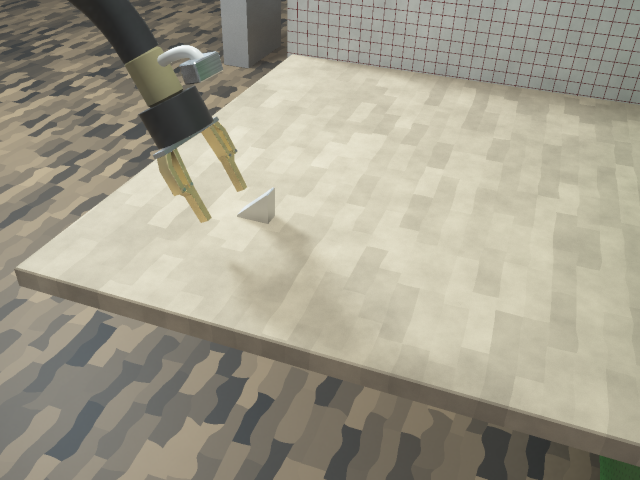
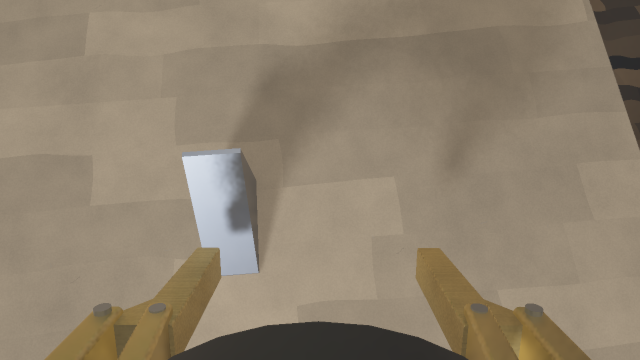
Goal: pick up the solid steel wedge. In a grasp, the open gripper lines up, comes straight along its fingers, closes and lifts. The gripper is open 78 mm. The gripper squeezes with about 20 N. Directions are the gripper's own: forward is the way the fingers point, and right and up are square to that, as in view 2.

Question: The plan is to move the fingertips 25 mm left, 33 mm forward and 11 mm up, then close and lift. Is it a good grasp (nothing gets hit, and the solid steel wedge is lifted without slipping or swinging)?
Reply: Yes.

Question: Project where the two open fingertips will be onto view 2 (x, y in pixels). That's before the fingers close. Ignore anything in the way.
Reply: [183, 211] and [348, 211]

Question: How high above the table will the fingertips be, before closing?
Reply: 13 mm
